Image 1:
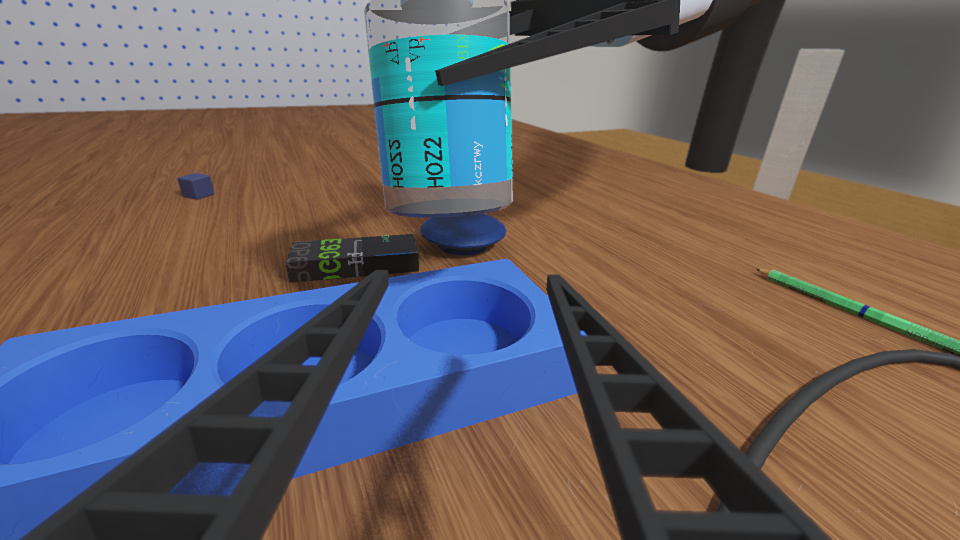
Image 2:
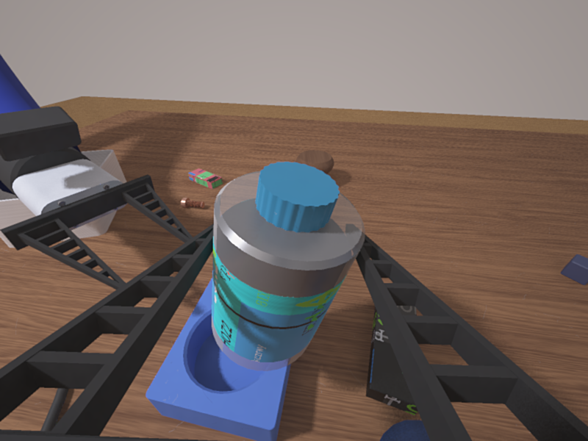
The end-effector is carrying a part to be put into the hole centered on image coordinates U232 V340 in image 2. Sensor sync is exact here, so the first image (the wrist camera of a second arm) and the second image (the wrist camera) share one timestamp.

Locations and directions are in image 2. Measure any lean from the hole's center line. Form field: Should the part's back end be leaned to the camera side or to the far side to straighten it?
The back end should be leaned 5° to the far side.
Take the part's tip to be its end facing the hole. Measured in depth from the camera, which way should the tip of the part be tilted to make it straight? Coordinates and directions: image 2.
Toward the camera
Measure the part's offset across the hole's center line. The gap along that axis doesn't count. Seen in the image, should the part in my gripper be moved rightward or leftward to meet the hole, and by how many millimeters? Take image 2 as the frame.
Leftward, 23.1 mm
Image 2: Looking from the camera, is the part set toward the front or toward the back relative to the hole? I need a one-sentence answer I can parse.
It is set toward the front.
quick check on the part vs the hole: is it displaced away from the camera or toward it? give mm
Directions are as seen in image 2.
toward the camera, 14.6 mm
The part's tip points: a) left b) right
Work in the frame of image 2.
a
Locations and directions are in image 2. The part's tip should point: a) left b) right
b
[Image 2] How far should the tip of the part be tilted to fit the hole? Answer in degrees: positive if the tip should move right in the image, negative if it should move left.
+10°
